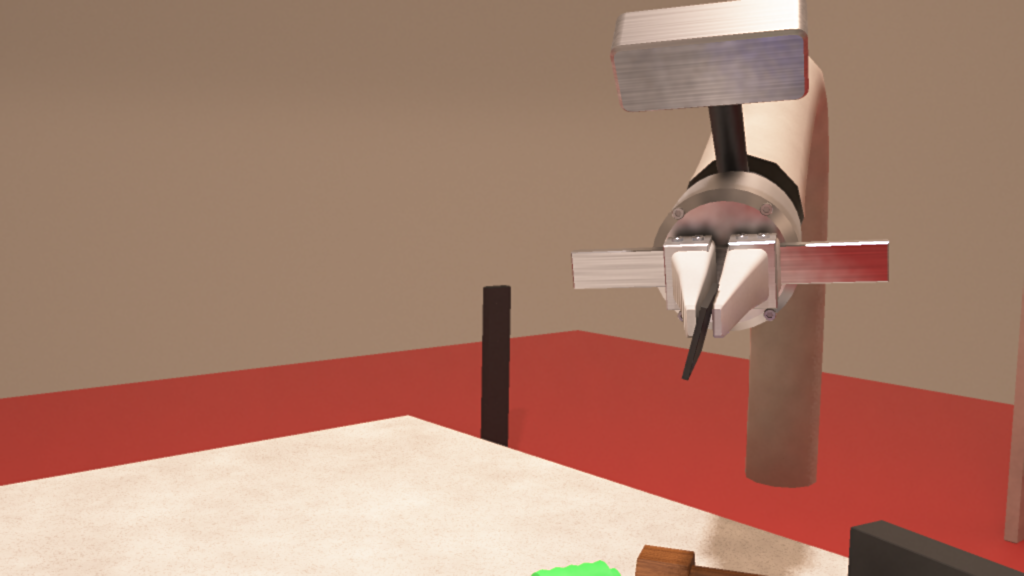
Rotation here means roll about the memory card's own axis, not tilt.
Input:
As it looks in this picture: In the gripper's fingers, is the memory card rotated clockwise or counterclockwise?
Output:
Clockwise
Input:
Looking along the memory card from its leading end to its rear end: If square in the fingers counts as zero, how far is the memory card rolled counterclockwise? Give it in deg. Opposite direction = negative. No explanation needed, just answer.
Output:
-17
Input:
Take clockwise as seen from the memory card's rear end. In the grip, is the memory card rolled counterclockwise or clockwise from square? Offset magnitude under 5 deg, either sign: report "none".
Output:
Counterclockwise
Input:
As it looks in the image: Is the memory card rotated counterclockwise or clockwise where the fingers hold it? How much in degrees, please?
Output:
Clockwise, 17 deg
